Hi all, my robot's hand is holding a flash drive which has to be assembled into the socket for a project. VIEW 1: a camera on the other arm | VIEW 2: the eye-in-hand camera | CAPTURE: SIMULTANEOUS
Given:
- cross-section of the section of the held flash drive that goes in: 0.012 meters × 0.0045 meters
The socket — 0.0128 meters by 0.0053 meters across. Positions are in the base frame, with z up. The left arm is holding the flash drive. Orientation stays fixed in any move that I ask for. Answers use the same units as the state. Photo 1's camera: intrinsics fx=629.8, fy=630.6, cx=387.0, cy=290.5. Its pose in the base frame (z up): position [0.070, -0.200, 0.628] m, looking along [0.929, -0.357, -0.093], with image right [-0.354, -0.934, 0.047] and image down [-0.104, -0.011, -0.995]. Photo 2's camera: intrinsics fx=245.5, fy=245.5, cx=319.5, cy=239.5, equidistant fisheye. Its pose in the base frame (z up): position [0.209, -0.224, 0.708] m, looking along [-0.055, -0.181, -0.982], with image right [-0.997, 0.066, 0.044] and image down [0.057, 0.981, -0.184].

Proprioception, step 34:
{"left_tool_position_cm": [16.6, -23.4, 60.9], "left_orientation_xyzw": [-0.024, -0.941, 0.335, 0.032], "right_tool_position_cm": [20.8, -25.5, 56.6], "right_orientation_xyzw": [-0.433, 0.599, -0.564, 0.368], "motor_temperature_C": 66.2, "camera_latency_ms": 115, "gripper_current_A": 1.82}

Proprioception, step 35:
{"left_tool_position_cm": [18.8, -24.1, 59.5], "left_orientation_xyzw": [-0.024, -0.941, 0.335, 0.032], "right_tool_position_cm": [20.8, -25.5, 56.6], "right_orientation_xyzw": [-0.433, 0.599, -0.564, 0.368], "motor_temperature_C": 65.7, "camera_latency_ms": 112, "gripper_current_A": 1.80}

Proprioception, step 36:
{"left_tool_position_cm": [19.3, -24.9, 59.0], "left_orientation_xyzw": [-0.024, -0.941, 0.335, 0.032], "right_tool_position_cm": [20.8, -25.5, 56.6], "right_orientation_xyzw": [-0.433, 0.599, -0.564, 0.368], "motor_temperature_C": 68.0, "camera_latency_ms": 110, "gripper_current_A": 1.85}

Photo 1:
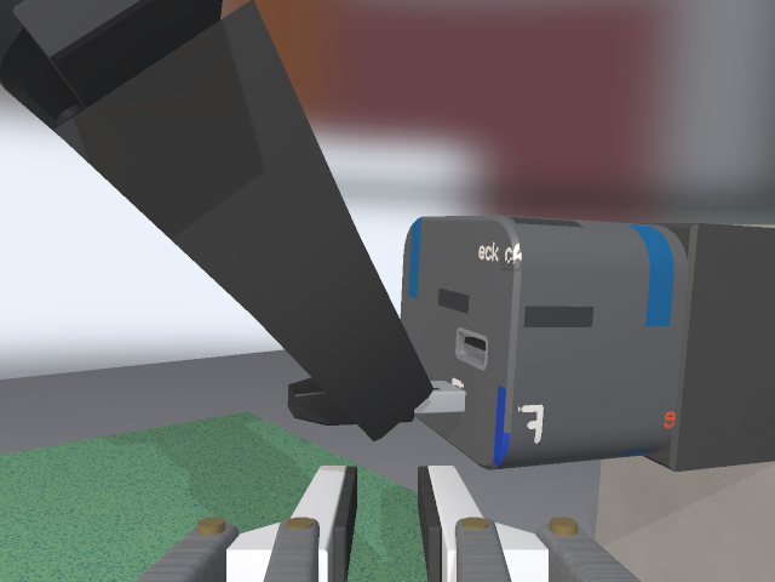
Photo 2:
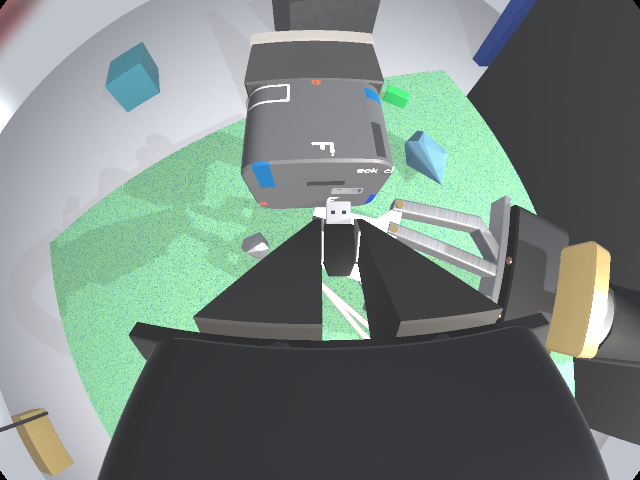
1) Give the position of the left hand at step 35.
[18.8, -24.1, 59.5]
